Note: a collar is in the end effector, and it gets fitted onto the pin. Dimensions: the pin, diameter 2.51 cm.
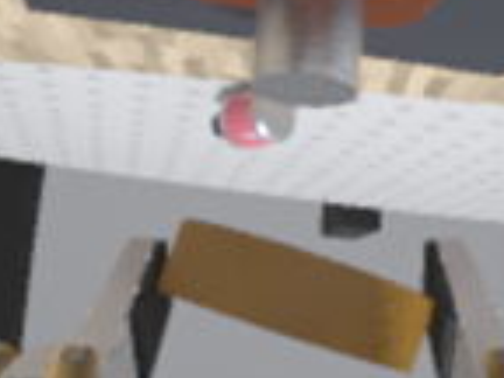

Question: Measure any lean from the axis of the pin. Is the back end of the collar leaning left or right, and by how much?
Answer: Left, 13.6°

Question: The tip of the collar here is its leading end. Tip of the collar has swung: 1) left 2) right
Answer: 2

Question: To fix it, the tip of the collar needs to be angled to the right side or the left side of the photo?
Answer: It needs to be angled to the left side.

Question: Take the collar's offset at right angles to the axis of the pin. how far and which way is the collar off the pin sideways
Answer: 4 mm right

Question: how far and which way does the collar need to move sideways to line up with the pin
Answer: 4 mm left

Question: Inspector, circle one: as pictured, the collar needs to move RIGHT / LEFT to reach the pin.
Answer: Left
